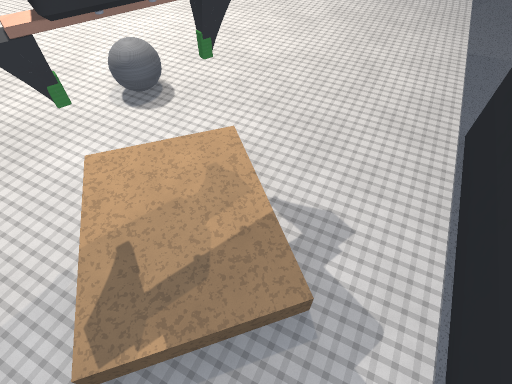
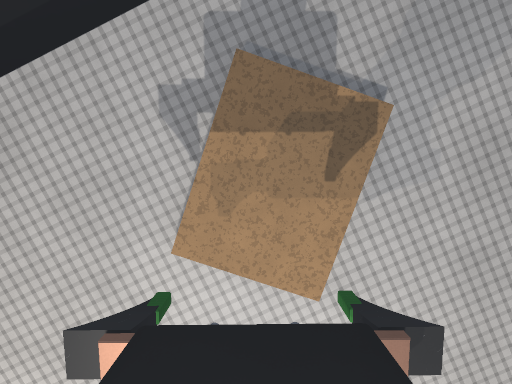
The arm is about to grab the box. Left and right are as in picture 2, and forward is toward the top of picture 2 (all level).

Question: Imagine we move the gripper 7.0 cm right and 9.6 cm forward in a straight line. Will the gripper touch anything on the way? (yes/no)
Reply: no
